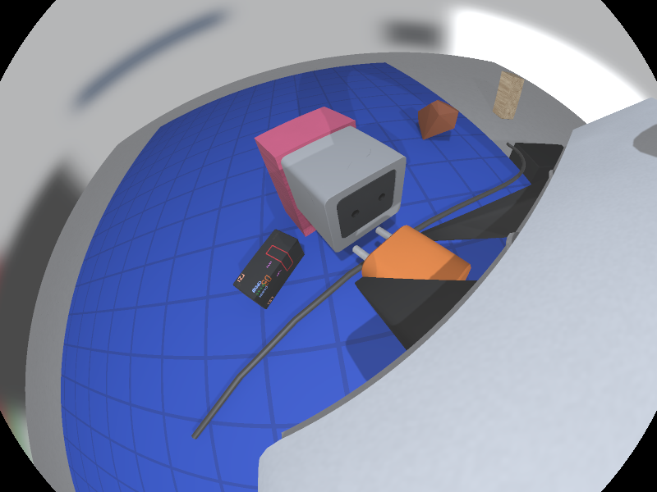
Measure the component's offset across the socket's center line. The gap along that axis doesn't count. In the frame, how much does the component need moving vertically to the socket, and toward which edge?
14.8 mm, toward the top edge
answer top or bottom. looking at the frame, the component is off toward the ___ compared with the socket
bottom
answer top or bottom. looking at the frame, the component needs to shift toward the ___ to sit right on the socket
top
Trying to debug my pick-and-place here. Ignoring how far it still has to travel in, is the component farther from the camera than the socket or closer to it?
Farther
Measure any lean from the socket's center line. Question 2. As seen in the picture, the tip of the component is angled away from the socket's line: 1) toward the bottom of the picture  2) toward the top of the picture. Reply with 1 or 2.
1
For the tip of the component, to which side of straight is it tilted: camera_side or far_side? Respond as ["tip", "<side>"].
["tip", "far_side"]
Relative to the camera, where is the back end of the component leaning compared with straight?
Toward the camera
